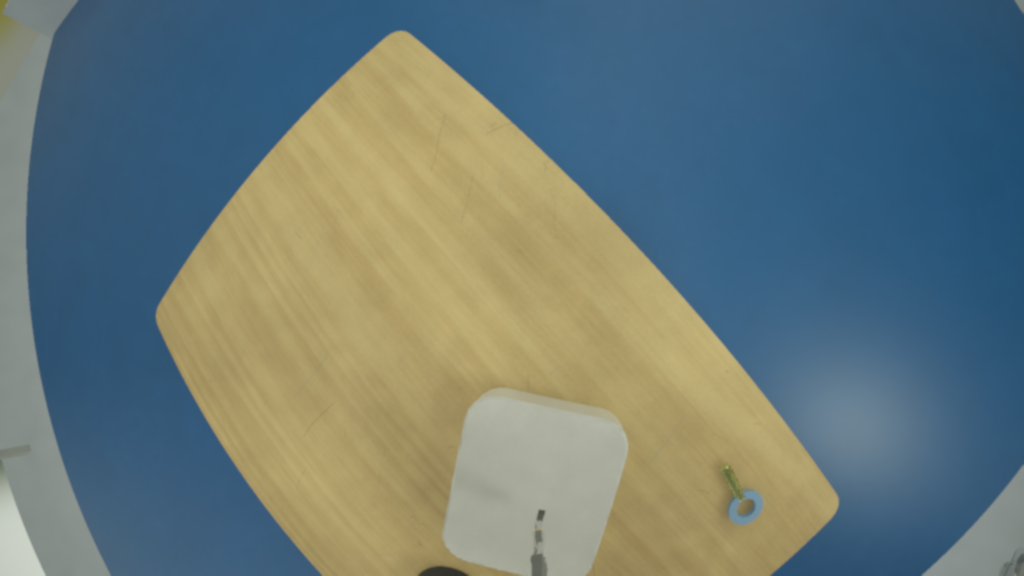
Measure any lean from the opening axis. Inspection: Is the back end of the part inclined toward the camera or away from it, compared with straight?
The back end is inclined 8° toward the camera.

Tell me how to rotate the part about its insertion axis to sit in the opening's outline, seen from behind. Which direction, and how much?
Clockwise, 25 degrees

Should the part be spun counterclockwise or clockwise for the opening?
Clockwise

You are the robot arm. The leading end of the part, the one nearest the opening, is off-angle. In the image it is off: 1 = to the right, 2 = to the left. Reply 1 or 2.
2

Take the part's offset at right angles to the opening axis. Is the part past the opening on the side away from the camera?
No
